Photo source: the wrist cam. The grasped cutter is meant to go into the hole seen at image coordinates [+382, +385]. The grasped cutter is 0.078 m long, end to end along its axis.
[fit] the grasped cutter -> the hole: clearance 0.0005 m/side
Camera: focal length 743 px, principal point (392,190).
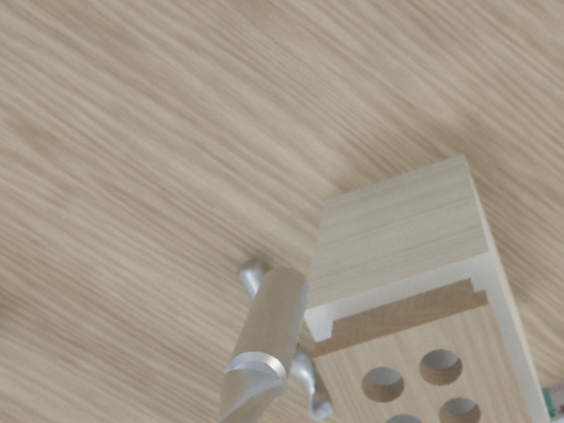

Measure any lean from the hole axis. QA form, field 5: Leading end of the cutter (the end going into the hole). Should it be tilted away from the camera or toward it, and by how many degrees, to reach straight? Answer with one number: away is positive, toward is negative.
-3°
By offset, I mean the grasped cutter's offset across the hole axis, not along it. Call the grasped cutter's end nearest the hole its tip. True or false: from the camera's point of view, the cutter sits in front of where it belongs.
True
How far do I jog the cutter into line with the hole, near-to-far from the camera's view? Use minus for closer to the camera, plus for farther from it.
+42 mm
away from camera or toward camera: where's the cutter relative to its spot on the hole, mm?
toward camera, 42 mm
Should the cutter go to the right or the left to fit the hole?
It should go to the right.
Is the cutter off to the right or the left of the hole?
It's off to the left.
